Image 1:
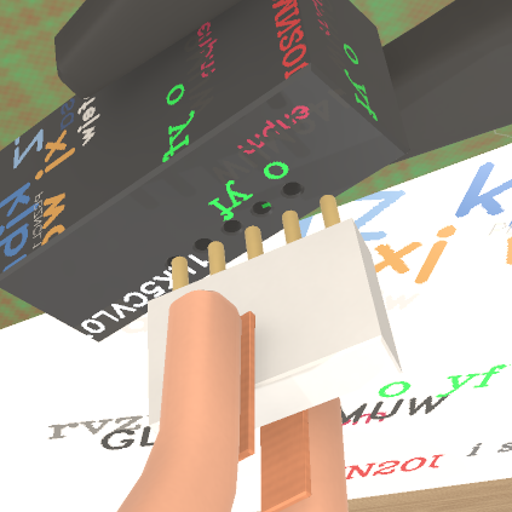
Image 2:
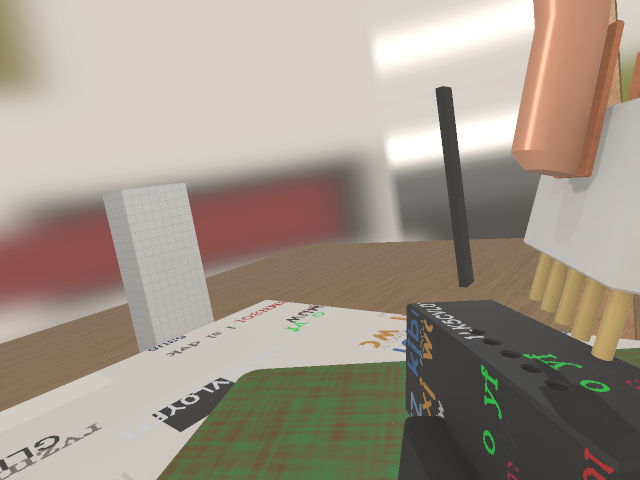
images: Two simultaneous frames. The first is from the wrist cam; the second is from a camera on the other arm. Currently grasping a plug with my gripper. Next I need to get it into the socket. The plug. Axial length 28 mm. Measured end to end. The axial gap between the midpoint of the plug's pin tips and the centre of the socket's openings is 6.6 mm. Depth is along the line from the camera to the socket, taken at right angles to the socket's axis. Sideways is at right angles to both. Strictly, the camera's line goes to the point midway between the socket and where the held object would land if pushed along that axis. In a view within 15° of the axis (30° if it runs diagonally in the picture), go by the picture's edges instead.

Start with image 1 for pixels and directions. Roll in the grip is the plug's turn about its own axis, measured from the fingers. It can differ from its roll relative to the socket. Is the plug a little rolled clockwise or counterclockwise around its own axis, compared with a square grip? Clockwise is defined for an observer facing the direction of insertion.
clockwise
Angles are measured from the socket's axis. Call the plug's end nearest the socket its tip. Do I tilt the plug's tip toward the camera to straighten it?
Yes.
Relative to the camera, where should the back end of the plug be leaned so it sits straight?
Away from the camera
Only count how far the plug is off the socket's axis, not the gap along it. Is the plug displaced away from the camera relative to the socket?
No
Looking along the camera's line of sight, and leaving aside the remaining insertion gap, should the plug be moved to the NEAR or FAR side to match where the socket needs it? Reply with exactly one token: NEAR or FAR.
FAR
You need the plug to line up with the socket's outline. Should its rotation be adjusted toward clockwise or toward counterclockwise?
It should be adjusted toward counterclockwise.
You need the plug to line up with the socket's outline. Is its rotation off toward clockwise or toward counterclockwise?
It's off toward clockwise.
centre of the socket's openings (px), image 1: (232, 227)
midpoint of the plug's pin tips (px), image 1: (252, 232)
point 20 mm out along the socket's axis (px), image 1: (246, 353)
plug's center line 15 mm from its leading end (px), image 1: (263, 314)
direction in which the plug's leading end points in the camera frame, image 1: [-0.09, -0.57, 0.82]
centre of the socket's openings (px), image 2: (510, 354)
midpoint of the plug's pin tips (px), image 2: (562, 322)
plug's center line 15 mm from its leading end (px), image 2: (594, 216)
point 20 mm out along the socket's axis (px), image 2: (516, 223)
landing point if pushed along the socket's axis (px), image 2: (560, 368)
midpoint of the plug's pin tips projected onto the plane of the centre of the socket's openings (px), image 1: (247, 193)
